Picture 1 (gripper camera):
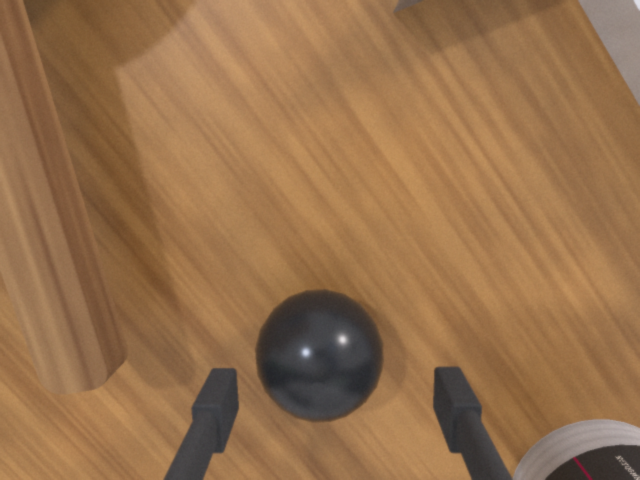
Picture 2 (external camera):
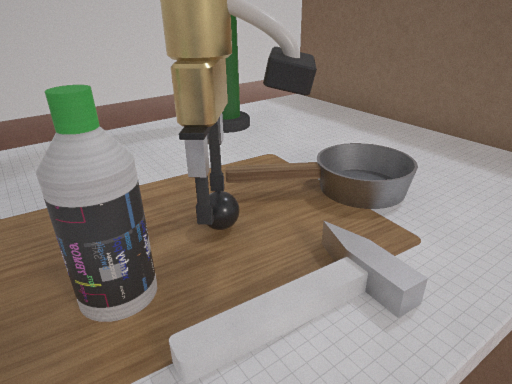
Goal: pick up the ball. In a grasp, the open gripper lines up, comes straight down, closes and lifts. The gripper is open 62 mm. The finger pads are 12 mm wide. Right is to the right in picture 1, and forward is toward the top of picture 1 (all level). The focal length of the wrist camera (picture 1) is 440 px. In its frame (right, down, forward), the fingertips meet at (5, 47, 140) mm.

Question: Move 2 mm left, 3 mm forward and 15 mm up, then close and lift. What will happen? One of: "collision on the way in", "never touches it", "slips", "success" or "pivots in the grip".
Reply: never touches it
